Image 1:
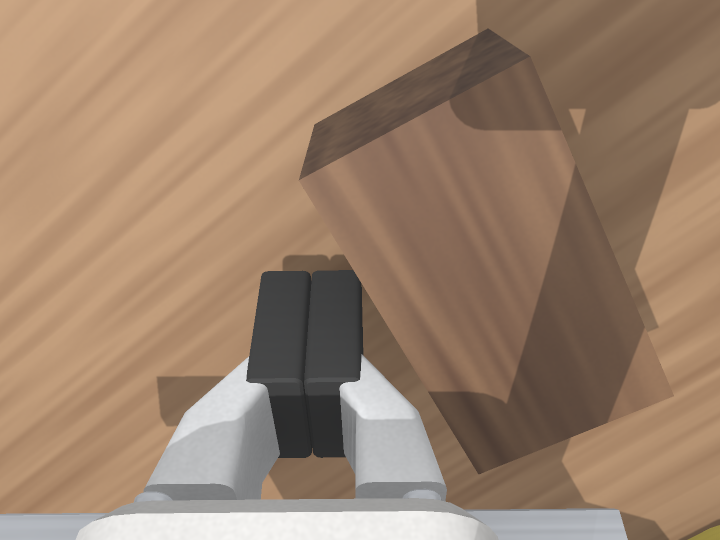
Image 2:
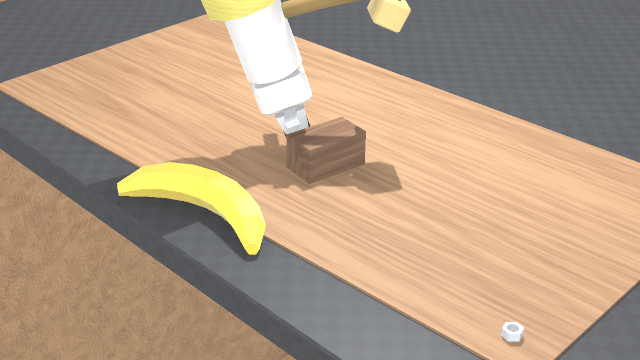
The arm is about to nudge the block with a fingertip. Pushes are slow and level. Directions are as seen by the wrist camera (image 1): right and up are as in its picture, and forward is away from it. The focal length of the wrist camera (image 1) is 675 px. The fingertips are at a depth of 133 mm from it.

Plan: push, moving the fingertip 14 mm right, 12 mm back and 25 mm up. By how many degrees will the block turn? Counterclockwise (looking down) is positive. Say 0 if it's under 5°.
-17

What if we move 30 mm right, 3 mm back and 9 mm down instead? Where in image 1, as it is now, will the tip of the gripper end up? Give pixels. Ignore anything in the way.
(469, 360)

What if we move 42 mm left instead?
(103, 312)
